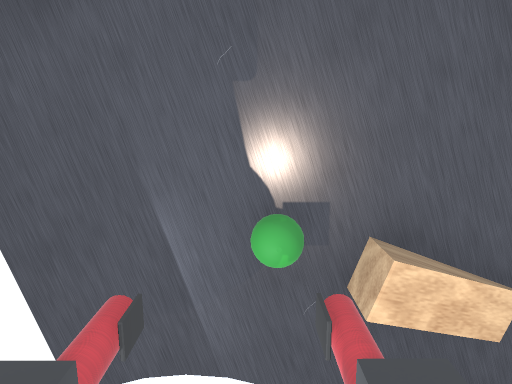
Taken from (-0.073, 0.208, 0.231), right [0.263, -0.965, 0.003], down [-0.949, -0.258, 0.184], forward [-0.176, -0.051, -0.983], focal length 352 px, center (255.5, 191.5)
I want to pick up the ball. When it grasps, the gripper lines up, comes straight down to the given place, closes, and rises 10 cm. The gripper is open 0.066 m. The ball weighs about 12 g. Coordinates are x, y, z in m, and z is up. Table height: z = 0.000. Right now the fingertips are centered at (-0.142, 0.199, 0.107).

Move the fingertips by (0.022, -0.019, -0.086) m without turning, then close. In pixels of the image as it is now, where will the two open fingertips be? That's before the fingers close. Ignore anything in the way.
(224, 214) and (331, 213)

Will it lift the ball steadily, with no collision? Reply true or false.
false
